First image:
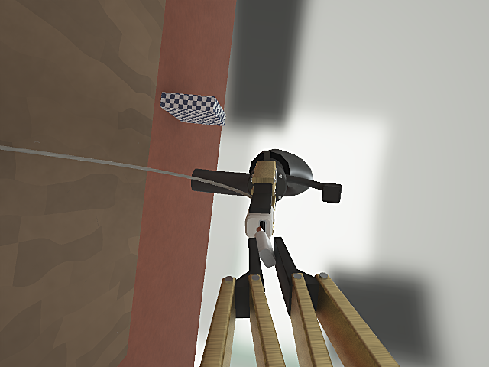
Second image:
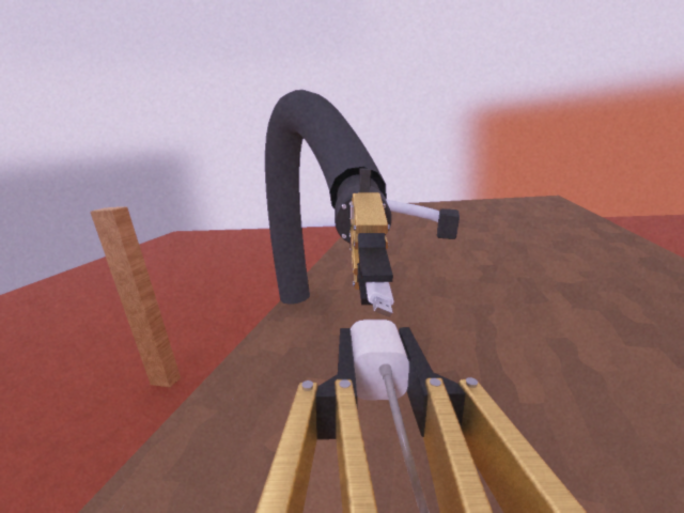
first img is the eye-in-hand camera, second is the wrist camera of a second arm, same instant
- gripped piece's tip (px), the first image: [261, 232]
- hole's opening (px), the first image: [262, 226]
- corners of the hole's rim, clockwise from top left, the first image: [259, 220], [265, 221], [265, 232], [259, 232]
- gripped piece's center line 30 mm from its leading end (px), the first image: [265, 251]
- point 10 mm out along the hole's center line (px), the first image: [261, 231]
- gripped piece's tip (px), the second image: [383, 312]
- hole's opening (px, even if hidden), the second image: [376, 333]
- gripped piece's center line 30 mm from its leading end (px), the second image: [378, 286]
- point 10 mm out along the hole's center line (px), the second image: [374, 324]
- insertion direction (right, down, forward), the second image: [0.03, 0.30, -0.95]
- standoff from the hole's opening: 0.0250 m
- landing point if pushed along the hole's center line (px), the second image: [389, 332]
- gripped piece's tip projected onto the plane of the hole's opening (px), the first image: [263, 220]

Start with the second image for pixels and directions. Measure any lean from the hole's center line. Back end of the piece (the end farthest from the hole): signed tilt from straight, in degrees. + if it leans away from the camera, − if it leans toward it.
-10.5°

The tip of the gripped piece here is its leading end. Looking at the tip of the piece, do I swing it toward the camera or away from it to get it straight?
Toward

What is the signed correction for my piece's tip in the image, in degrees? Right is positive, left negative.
3.5°

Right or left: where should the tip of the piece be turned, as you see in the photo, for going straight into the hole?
right

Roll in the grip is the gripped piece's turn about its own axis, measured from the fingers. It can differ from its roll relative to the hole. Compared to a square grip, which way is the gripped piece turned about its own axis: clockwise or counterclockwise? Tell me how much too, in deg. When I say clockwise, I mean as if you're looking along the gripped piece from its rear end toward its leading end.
counterclockwise, 27.6 degrees

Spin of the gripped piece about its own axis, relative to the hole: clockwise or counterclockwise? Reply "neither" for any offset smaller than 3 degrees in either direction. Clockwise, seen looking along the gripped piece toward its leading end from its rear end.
counterclockwise

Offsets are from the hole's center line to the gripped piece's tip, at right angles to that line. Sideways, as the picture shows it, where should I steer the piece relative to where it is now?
Further left

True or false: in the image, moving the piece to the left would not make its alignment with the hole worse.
True

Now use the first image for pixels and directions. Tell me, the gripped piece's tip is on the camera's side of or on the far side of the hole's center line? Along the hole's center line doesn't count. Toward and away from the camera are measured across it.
camera's side

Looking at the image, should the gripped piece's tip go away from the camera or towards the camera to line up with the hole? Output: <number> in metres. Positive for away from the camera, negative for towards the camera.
0.0076
